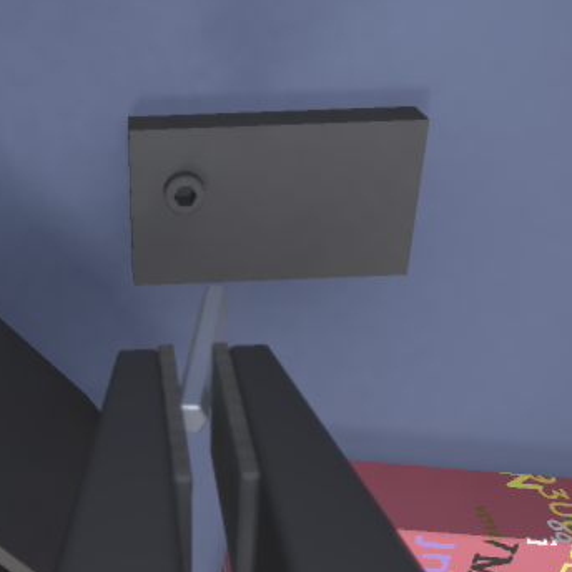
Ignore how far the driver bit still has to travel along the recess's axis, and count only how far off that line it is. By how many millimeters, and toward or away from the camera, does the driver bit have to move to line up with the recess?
3.1 mm toward the camera.

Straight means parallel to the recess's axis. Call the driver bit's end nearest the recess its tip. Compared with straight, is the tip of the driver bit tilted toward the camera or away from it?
The tip is tilted 6° away from the camera.

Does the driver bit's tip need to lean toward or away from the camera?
It needs to lean toward the camera.

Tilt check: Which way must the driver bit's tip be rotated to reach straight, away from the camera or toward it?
The tip must be rotated 6° toward the camera.

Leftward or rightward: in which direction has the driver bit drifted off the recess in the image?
Rightward

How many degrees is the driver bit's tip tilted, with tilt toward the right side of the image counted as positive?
10°
